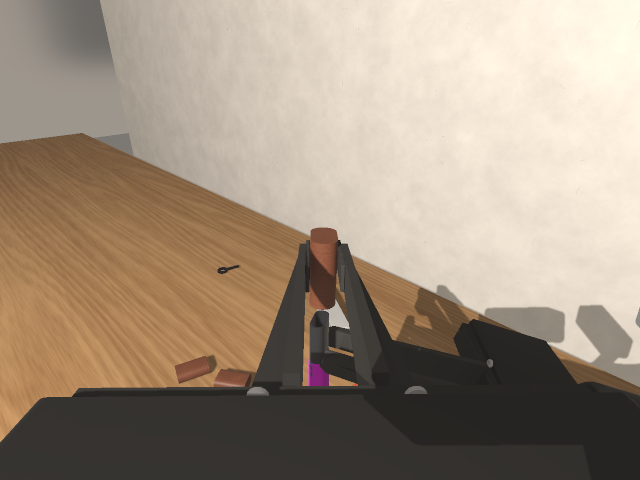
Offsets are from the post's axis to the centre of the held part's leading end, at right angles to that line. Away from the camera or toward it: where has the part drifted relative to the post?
Toward it
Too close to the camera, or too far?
Too close.
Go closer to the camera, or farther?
Farther.
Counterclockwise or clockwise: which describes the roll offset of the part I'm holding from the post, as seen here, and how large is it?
Counterclockwise, 15.1°.
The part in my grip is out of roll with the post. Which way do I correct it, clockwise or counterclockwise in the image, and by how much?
Clockwise, by 15.1°.
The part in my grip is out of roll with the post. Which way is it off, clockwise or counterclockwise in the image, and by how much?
Counterclockwise, by 15.1°.
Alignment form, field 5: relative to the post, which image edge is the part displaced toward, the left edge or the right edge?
Right edge
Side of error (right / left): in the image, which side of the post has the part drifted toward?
Right
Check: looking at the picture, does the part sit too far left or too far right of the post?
Too far right
